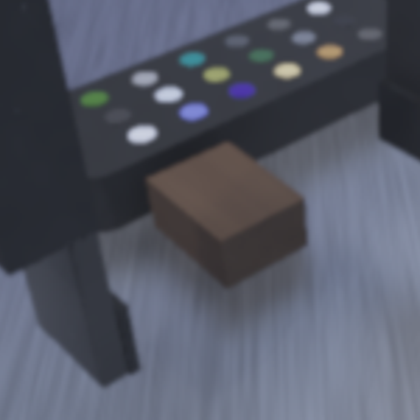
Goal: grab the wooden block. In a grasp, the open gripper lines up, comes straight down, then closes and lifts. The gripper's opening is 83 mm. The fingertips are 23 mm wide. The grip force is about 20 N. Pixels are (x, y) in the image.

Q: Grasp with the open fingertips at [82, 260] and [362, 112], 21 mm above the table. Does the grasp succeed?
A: No.
